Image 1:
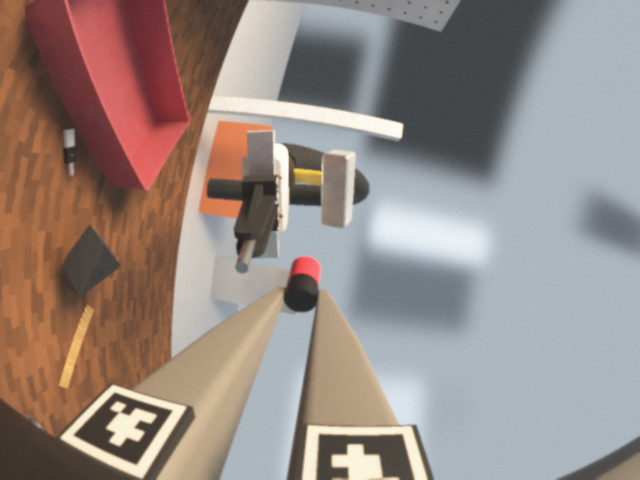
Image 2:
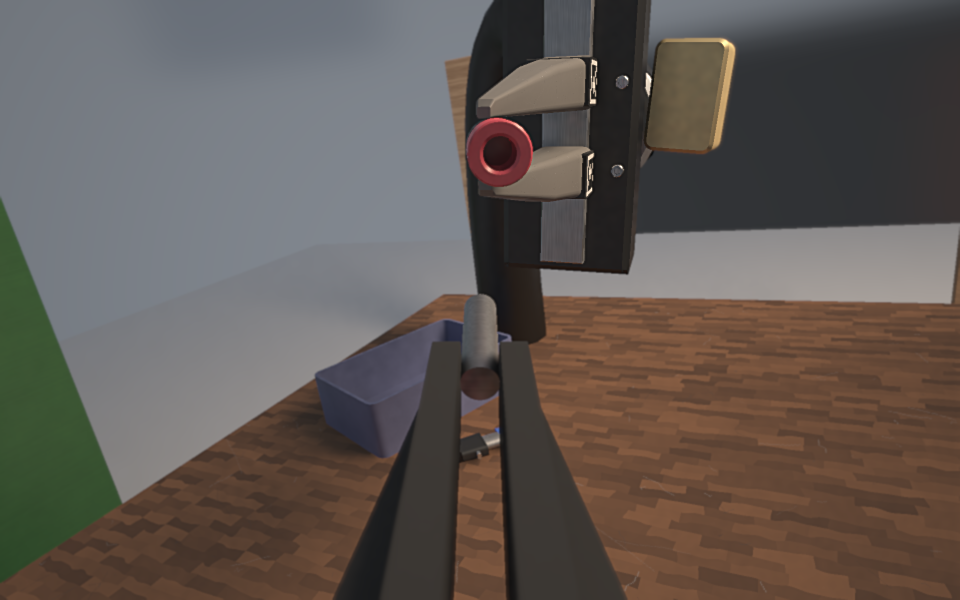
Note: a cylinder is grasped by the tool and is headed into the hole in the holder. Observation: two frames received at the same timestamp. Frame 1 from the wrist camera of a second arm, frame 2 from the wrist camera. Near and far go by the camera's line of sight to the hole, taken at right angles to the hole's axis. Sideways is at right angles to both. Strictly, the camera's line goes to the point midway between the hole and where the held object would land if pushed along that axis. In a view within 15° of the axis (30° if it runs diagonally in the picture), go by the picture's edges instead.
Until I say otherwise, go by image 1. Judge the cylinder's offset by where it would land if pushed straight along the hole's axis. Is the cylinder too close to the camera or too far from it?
Too far
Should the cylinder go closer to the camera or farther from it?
Closer
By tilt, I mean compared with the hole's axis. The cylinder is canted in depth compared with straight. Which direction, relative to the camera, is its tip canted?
Toward the camera
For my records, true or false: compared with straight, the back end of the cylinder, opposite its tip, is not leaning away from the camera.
False
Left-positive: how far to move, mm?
-30.0 mm
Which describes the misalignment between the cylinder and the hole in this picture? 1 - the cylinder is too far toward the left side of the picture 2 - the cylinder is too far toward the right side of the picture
1
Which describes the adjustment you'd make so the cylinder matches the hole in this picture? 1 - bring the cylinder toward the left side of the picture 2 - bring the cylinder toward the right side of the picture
2
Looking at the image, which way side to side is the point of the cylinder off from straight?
Right
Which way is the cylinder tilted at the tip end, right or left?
Right
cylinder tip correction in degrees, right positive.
-6
